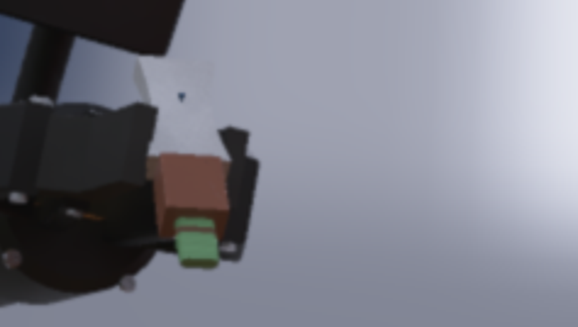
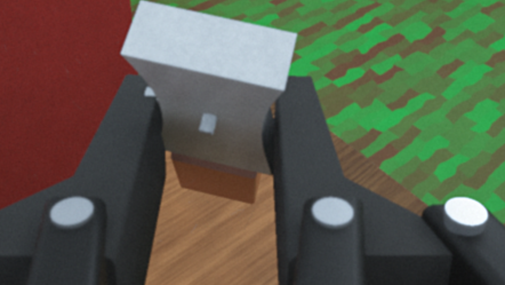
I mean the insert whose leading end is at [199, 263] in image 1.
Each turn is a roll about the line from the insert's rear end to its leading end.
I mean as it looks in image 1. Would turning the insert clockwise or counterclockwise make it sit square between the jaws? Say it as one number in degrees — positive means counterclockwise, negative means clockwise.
-13
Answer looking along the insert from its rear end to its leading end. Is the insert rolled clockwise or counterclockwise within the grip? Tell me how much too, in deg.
Clockwise, 13°
